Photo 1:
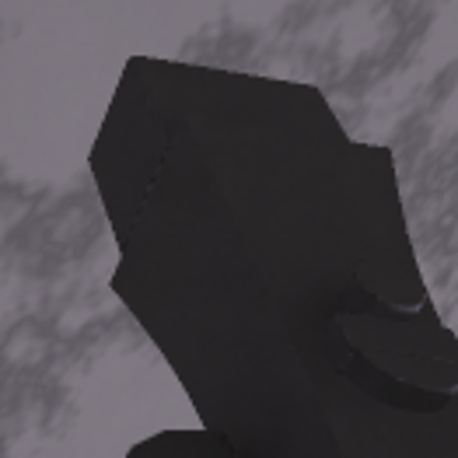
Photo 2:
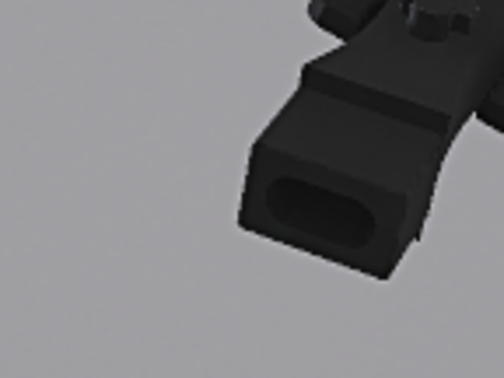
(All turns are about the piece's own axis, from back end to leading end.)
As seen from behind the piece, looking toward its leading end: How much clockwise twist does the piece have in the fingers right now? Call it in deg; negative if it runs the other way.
11.4
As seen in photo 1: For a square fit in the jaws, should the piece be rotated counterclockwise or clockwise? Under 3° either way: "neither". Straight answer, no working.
counterclockwise
